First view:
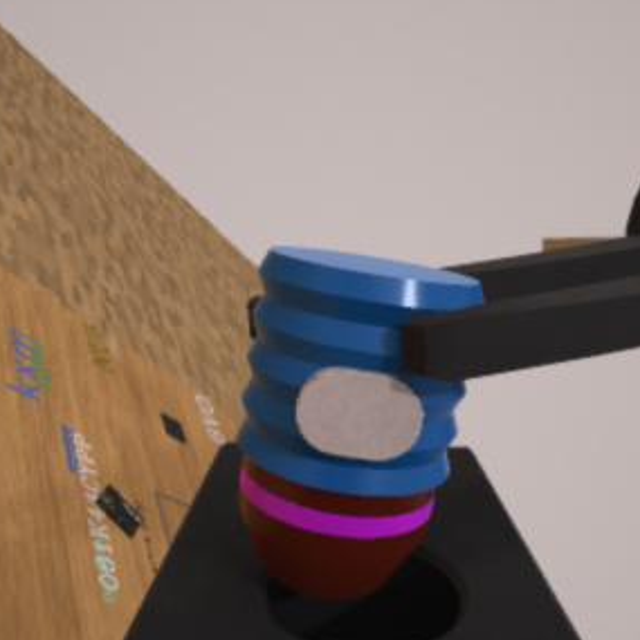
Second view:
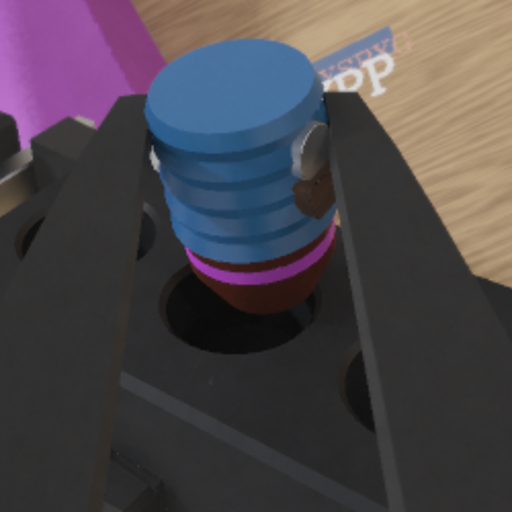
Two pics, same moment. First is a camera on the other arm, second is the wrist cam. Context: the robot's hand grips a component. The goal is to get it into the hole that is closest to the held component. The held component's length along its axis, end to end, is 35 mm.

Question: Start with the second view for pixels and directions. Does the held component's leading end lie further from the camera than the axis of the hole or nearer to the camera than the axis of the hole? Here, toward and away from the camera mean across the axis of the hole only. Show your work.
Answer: The second view: tip at (268, 278), hole at (239, 298)
The first view: tip at (323, 561), hole at (362, 584)
Let g be the gap along the axis, d the offset away from the second view's camera, and s the offset to the right in the second view
s ≈ 4.5 mm
In the second view it looks 2.6 mm out along the axis: 0.78 g + 0.63 d - 0.01 s = 2.6
In the first view it looks 2.4 mm out along the axis: 0.85 g - 0.35 d + 0.39 s = 2.4
Solving: g = 1.6 mm, d = 2.2 mm
Answer: Further
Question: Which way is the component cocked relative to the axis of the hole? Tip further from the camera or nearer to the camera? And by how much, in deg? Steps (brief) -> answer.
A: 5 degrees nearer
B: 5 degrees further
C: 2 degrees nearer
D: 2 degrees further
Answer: If it were straight, the component would be seen about 52° from end-on
It's seen about 47° from end-on
Its back end leans 52 - 47 = 5° nearer to the camera, so its tip points further from the camera
Answer: B
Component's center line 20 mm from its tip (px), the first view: (351, 401)
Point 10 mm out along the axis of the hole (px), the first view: (365, 504)
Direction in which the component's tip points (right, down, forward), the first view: [-0.16, 0.96, 0.23]
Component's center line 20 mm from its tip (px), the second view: (248, 173)
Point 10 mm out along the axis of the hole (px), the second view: (235, 243)
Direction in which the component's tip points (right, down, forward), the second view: [0.17, 0.82, 0.55]
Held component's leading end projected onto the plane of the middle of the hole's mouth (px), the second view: (269, 286)
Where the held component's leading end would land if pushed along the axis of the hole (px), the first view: (323, 574)
